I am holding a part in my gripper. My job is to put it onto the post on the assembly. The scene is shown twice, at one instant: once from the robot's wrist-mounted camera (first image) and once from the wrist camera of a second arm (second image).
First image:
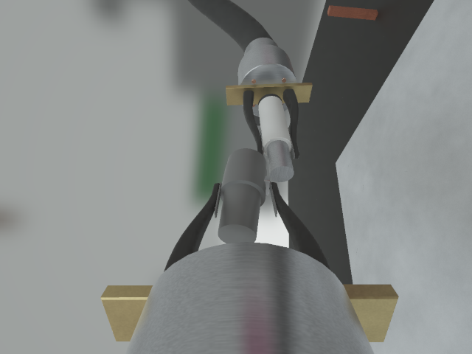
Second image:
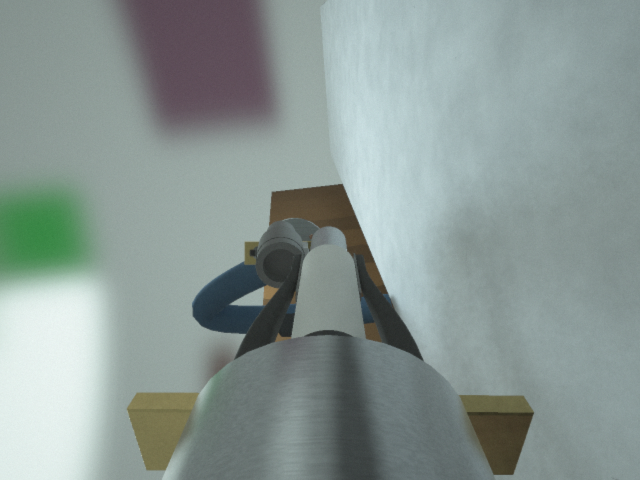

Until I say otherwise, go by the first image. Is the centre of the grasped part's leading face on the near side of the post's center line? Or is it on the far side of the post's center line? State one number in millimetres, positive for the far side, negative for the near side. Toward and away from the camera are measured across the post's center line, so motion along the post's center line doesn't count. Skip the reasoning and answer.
-20

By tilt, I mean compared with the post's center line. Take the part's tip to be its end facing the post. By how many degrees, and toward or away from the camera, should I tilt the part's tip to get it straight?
6 degrees, toward the camera.

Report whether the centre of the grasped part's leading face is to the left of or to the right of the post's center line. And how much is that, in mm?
27 mm left

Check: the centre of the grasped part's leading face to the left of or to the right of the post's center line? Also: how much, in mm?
27 mm left

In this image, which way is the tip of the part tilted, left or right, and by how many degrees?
Right, 7 degrees

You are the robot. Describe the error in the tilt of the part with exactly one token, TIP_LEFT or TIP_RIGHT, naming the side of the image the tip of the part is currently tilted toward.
TIP_RIGHT

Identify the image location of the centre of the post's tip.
[281, 174]

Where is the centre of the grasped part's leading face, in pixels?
[247, 163]

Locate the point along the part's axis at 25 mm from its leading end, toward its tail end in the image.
[243, 186]

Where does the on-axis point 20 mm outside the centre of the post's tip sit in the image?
[285, 193]

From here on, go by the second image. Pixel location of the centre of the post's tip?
[328, 242]

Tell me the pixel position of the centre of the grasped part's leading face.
[280, 265]

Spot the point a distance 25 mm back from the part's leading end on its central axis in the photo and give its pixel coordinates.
[281, 252]

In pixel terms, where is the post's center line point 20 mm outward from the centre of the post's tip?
[328, 230]

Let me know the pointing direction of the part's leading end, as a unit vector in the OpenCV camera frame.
[0.11, 0.31, -0.94]

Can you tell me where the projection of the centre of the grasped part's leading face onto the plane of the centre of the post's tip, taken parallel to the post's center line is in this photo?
[280, 267]

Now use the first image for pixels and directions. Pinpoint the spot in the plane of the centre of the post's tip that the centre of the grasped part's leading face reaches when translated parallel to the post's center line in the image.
[246, 161]

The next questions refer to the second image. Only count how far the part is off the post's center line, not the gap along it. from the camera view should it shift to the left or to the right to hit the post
to the right

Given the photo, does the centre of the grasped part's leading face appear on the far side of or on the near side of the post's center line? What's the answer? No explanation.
Far side
